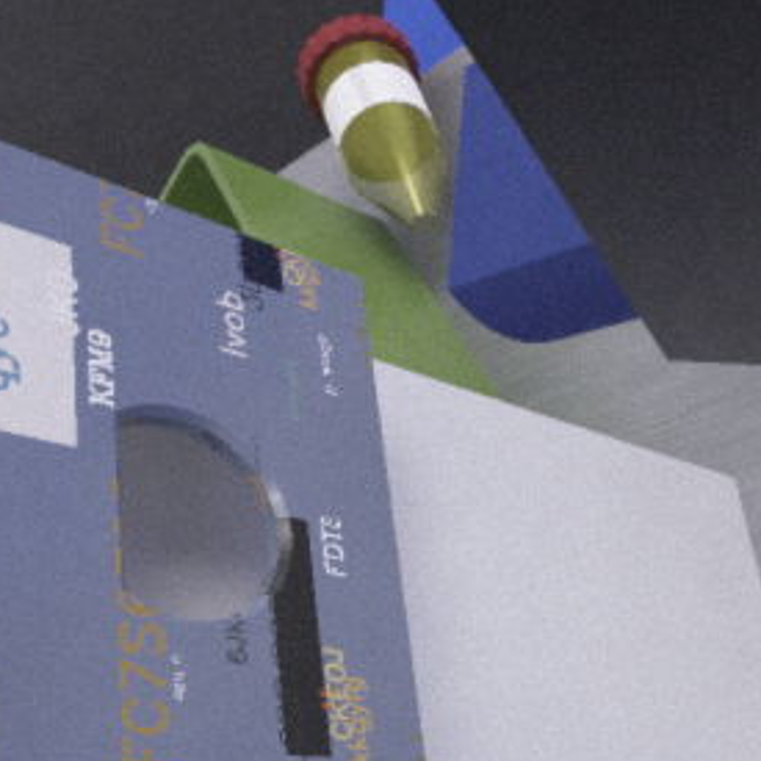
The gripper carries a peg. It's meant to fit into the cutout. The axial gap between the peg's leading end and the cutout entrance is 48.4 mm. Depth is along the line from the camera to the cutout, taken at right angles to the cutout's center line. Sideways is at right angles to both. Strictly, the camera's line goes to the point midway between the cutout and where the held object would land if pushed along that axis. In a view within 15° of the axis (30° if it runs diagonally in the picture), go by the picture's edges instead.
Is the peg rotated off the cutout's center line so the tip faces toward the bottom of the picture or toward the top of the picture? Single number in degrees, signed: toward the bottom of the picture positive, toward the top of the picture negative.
-13
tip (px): (517, 205)
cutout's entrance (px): (187, 512)

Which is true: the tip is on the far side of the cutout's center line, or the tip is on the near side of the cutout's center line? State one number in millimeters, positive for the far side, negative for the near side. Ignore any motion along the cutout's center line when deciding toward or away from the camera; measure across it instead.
3

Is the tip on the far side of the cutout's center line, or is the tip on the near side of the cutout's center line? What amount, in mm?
3 mm to the far side

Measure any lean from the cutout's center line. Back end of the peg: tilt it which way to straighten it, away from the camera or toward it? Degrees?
Away from the camera, 14°
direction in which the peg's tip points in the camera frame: [-0.73, 0.08, 0.68]
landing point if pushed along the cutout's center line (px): (184, 473)
